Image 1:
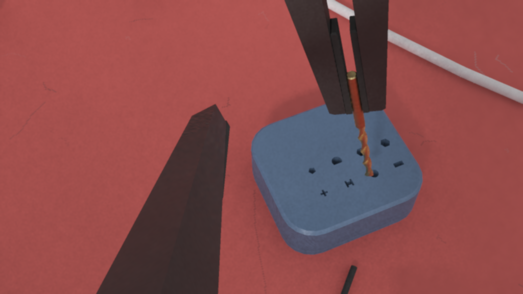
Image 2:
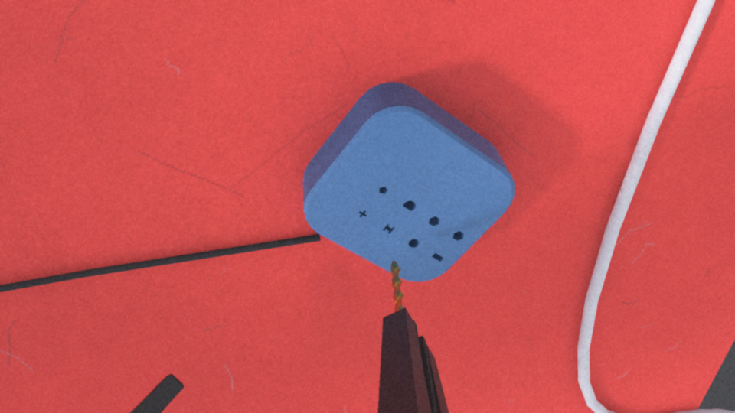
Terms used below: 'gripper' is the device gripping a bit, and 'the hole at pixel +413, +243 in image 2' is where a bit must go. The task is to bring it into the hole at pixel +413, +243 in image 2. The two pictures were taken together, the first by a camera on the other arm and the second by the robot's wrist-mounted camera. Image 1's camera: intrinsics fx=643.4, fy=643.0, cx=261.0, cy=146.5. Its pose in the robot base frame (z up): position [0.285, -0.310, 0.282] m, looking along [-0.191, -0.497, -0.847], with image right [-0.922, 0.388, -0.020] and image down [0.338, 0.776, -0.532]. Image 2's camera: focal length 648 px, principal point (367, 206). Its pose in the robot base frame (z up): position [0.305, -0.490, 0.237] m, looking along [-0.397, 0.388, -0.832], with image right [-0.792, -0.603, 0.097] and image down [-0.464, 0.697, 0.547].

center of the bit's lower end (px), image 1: (369, 174)
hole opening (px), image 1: (374, 173)
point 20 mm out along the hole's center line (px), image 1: (381, 145)
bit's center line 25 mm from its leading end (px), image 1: (362, 137)
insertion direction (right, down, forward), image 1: [0.02, 0.53, 0.85]
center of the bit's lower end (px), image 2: (395, 264)
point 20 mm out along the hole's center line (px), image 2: (423, 282)
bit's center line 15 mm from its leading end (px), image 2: (397, 288)
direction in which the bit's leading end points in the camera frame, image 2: [-0.01, -0.38, 0.92]
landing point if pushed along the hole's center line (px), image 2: (391, 244)
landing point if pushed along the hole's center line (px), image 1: (365, 188)

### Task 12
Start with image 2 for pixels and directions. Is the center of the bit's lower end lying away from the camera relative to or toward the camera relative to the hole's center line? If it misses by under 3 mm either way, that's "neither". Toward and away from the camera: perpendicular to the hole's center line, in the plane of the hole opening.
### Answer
neither

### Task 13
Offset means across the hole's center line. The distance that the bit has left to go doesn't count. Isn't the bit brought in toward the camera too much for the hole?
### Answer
Yes

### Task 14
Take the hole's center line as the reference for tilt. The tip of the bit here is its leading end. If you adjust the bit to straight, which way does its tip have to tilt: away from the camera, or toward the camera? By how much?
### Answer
Toward the camera, 12 degrees

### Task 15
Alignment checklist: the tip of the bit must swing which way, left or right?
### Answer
left

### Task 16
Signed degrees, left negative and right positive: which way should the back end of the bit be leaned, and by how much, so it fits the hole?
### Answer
+2°
